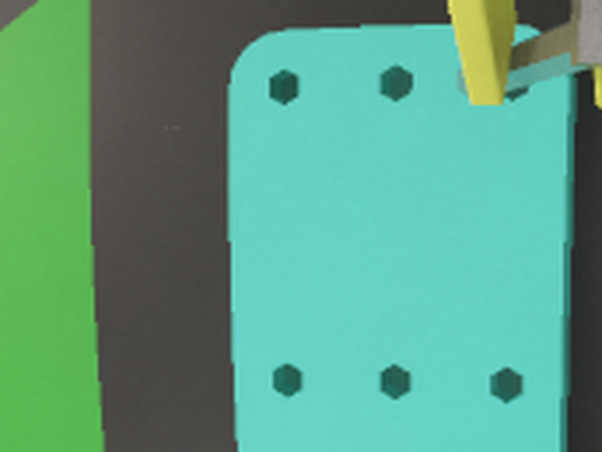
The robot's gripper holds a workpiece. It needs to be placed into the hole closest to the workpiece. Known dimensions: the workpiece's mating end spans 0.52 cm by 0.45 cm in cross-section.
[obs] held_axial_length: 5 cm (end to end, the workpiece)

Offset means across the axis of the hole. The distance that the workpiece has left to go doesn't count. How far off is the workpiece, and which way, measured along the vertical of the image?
1 mm toward the bottom
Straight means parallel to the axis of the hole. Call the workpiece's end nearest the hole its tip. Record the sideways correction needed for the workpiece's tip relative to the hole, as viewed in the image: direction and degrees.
Right, 25°
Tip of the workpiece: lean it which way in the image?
Right
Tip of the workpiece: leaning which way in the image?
Left
